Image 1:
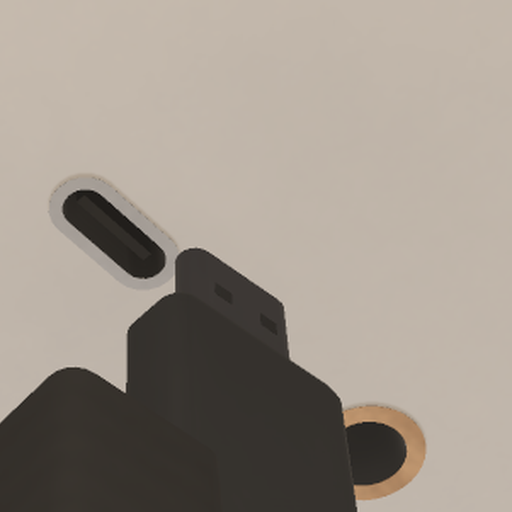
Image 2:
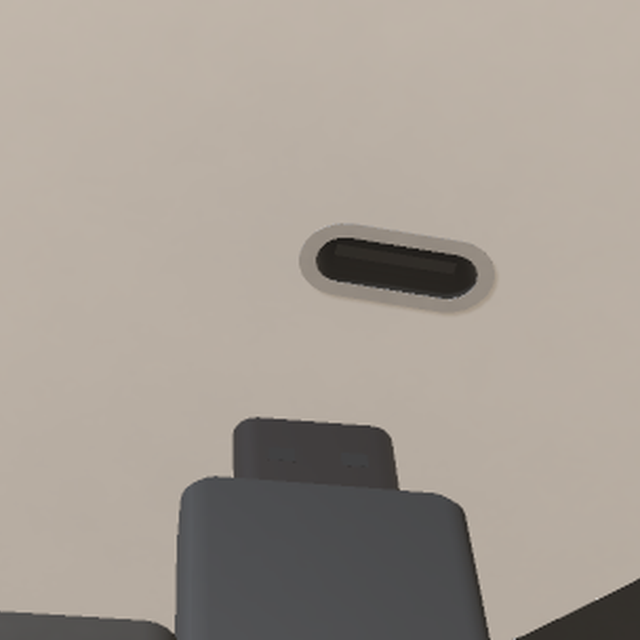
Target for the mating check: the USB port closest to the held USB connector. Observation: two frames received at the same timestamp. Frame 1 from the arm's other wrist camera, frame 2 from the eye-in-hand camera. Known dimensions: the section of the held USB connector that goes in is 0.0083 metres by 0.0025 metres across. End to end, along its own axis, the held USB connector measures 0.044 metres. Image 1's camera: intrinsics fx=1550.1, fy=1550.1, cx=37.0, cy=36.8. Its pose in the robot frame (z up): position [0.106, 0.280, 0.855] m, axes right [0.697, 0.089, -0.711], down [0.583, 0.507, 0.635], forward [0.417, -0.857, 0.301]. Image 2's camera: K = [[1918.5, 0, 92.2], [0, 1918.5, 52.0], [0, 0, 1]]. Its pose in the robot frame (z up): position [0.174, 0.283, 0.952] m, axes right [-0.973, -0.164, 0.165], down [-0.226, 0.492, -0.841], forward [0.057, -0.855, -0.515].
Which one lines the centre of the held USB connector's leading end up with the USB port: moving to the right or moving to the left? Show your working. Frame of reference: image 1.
Tip at [229, 284], USB port at [114, 234]
Gap along the axis ≈ 8.0 mm
Pushed straight in, it lands at [216, 216]
Its miss has a component of 102.9 px to the right
Scale that way ≈ 14.83 px/mm
Offset = 102.9 / 14.83 = 6.9 mm
Answer: left
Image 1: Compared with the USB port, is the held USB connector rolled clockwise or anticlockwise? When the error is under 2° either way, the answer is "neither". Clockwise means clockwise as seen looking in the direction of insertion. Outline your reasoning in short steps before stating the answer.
Across its tip, its midline runs from [216, 296] to [243, 273]
Matched to the USB port, that would run from [214, 294] to [244, 274]
So it's rolled about 7° anticlockwise
Answer: anticlockwise
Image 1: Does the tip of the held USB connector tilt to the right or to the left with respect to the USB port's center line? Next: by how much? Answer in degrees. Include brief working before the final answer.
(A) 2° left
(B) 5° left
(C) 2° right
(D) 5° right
Tip at [229, 284]
10 mm back along its center line: [237, 399]
If it were straight, that would be at [250, 386]
The difference has a component of 14.2 px to the left
At about 17.6 px/mm, that's 14.2 / 17.6 = 0.8 mm
Its tail end leans asin(0.8 / 10) = 5° that way, so its tip points to the right
Answer: D
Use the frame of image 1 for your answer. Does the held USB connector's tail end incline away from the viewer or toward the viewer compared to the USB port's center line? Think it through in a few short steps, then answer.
If it were straight, the held USB connector would be seen about 35° from end-on
It's seen about 41° from end-on
Its tail end leans 41 - 35 = 6° away from the viewer, so its tip points toward the viewer
Answer: away
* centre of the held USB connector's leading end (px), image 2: [312, 438]
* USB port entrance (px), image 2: [396, 268]
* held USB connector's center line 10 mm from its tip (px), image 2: [323, 563]
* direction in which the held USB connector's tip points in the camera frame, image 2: [0.05, -0.41, 0.91]
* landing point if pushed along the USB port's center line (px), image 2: [304, 339]
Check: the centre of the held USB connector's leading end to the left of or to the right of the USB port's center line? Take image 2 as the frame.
left
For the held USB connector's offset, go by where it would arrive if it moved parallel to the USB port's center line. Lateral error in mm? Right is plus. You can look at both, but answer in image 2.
-5.4 mm
